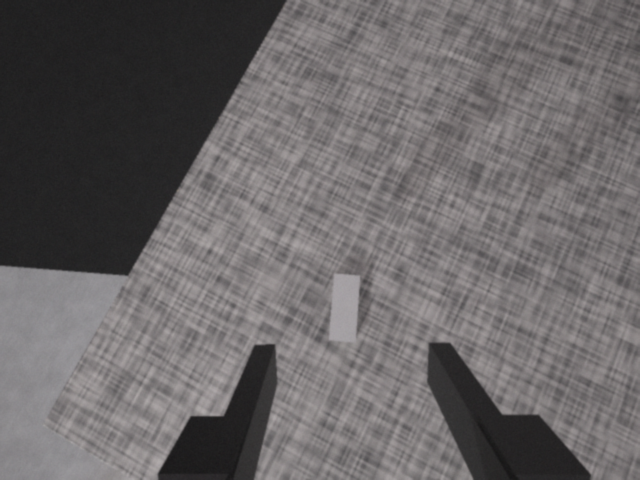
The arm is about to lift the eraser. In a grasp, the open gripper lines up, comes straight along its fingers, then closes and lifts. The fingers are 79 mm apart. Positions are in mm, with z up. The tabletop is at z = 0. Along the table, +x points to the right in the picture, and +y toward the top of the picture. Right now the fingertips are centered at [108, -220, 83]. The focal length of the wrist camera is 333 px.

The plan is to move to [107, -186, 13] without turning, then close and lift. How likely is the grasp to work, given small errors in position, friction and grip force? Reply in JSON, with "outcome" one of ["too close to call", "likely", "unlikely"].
{"outcome": "too close to call"}

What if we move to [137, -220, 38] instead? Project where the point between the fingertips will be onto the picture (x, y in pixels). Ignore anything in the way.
[392, 347]

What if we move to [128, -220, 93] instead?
[393, 365]

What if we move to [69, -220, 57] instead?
[285, 352]

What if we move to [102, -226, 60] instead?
[340, 364]
